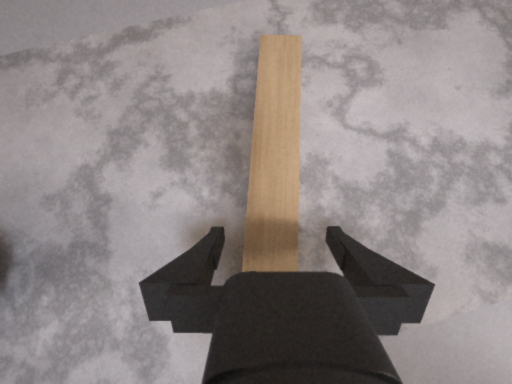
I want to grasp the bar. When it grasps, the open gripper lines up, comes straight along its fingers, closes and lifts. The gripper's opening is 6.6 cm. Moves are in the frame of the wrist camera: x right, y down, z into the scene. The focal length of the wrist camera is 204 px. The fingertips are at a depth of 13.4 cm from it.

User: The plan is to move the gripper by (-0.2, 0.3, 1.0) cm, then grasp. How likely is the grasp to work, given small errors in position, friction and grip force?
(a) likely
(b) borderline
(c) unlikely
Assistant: a

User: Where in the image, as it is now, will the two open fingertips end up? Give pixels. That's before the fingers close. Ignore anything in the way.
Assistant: (224, 235) and (318, 235)

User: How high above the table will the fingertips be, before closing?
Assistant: 0.5 cm
